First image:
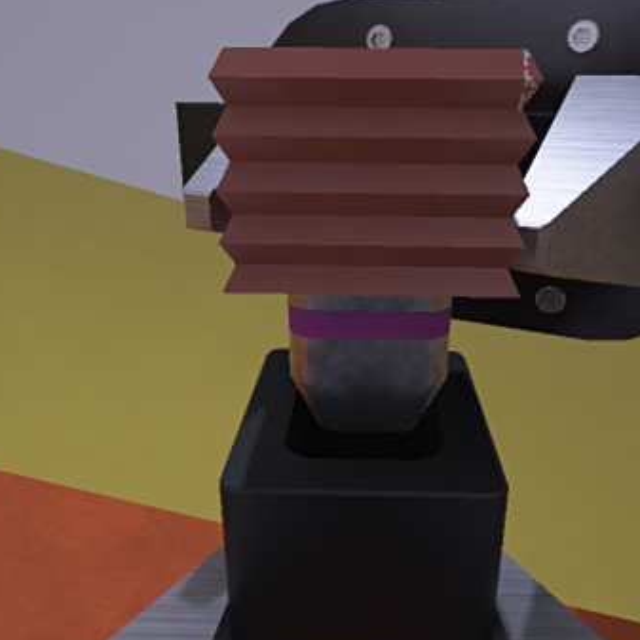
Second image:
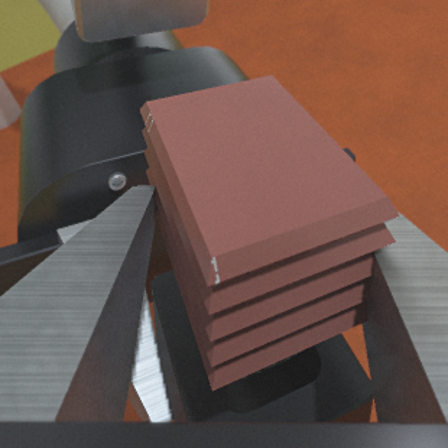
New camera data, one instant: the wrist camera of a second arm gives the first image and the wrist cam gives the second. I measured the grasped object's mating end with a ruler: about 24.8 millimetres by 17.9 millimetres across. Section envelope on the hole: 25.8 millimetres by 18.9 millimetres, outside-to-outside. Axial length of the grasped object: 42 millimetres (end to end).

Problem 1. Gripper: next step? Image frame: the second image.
It's lined up and straight, so guide it straight in.
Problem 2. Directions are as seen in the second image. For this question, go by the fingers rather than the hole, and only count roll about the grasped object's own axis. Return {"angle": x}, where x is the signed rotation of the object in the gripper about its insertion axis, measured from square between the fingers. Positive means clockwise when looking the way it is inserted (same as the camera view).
{"angle": -23}
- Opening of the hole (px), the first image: [364, 405]
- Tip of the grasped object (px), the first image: [367, 399]
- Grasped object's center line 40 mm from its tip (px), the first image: [373, 77]
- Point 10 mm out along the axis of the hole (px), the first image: [365, 335]
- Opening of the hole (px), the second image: [251, 328]
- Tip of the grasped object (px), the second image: [249, 326]
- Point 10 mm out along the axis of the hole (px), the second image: [251, 291]
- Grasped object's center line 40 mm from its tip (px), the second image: [249, 154]
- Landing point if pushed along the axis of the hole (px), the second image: [249, 329]
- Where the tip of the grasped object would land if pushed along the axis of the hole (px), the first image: [367, 404]
